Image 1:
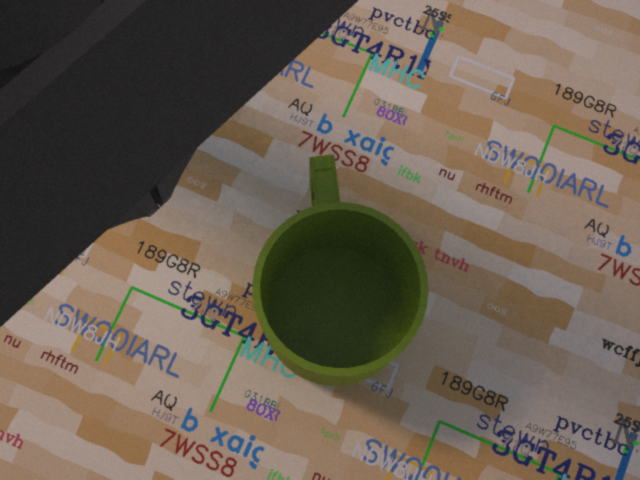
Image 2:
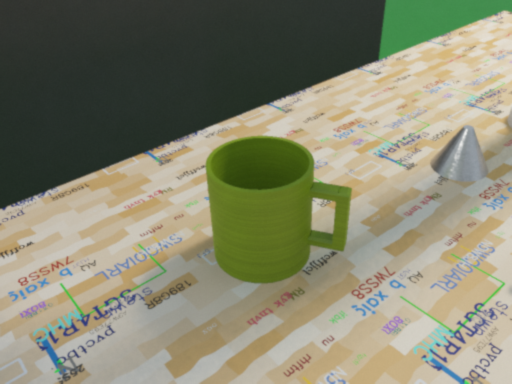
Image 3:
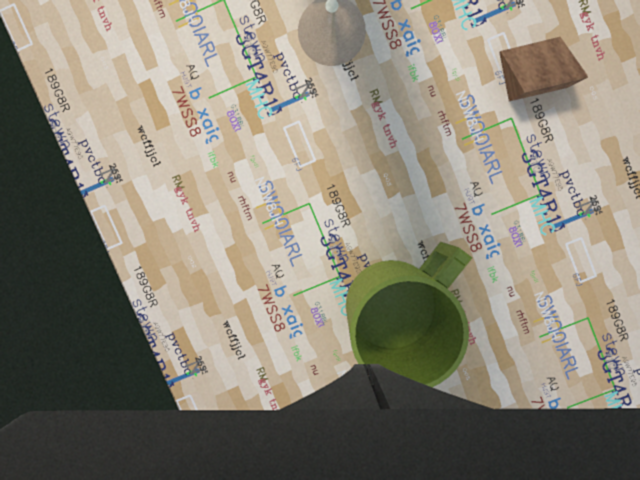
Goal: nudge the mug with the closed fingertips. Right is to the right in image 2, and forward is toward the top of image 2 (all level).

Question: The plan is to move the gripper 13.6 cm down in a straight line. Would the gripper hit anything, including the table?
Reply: No.
